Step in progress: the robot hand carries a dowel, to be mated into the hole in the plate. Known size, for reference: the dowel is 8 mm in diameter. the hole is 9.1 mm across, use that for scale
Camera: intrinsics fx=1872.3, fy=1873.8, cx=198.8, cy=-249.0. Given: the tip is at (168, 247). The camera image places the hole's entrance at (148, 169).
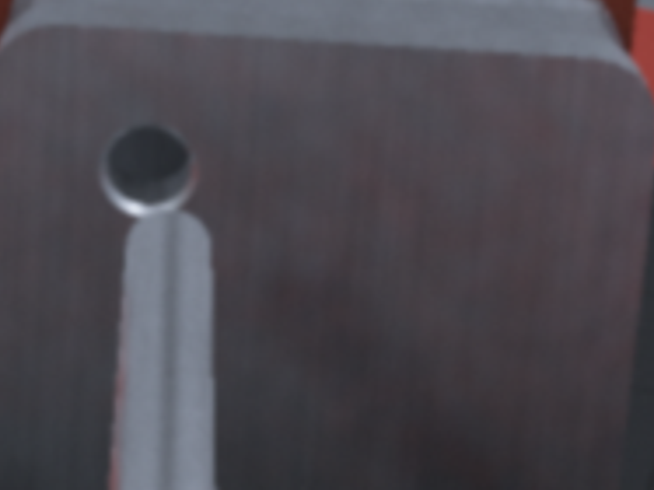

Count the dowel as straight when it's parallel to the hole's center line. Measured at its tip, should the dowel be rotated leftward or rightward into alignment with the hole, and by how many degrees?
Rightward, 2°

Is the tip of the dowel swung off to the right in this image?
No.

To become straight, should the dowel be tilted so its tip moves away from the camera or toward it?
It should be tilted so its tip moves away from the camera.

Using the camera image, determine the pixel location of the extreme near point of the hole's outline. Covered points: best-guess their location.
(152, 129)

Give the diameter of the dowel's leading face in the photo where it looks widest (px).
83

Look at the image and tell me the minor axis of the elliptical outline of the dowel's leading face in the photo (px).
75

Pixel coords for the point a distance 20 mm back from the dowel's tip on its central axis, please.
(165, 365)

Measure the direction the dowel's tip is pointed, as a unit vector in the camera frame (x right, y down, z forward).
[0.00, -0.25, 0.97]

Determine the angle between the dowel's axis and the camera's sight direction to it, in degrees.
29

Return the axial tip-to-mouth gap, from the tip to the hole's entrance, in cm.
1.99

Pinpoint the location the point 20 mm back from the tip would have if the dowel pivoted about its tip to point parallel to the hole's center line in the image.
(159, 356)

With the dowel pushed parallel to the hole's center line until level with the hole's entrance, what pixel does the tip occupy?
(176, 160)

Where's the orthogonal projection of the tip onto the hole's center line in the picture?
(137, 257)

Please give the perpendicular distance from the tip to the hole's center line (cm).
0.32
